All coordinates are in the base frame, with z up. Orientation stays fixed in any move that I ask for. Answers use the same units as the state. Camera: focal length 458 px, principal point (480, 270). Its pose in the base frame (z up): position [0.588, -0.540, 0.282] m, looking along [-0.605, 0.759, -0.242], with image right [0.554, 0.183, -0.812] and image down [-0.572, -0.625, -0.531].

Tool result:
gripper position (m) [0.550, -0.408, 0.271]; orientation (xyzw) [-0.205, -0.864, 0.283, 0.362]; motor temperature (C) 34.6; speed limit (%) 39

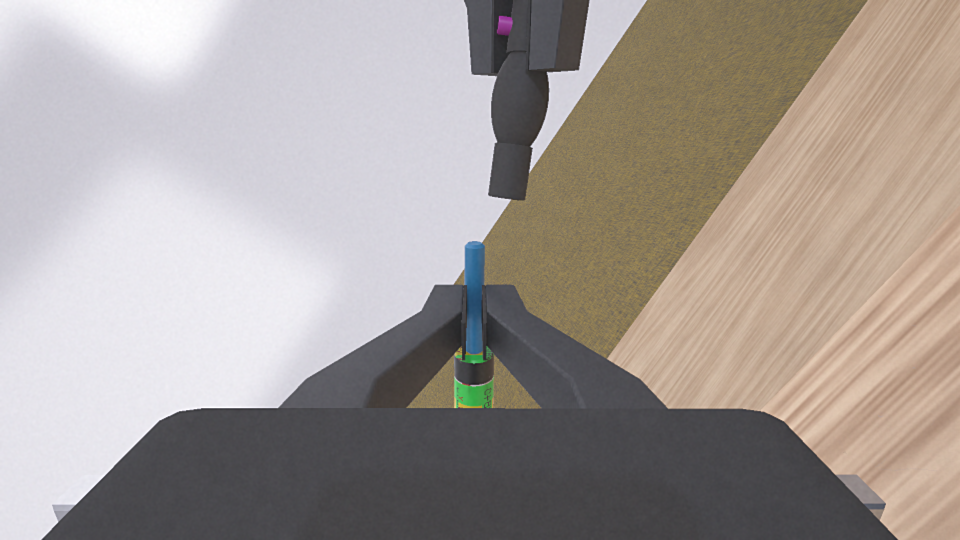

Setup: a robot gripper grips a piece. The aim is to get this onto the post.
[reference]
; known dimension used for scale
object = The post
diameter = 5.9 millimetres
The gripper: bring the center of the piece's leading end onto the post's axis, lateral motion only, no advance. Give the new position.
[0.548, -0.416, 0.279]
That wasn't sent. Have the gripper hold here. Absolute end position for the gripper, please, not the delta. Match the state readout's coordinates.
[0.550, -0.408, 0.271]
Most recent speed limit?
39%
